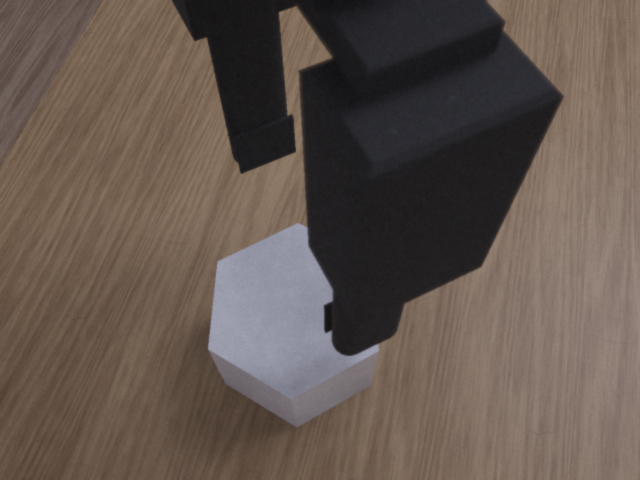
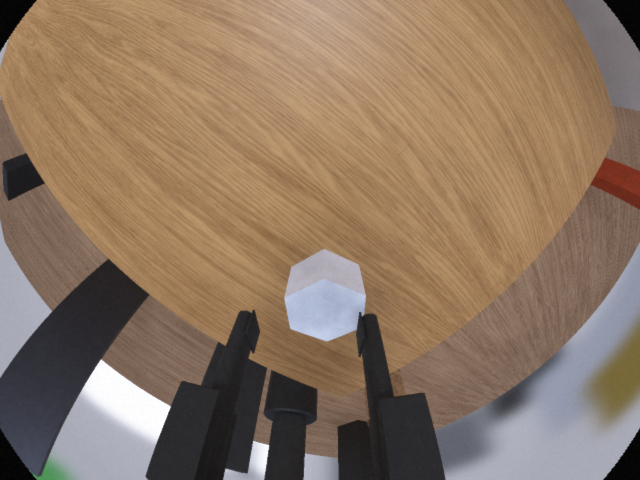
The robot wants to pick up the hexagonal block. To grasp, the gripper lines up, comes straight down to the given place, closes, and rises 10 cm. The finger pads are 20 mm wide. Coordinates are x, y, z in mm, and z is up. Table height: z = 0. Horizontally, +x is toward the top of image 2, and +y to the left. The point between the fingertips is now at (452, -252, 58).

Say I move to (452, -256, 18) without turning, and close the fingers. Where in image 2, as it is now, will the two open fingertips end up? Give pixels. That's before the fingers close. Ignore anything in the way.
(274, 283) and (357, 284)

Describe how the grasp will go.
A finger hits the hexagonal block on the way in.

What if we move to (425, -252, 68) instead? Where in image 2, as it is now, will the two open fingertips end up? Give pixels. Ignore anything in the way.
(261, 357) and (354, 360)

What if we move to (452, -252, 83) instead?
(248, 352) and (361, 356)

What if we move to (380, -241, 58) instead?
(260, 375) and (334, 379)

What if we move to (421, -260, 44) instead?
(279, 335) and (362, 336)
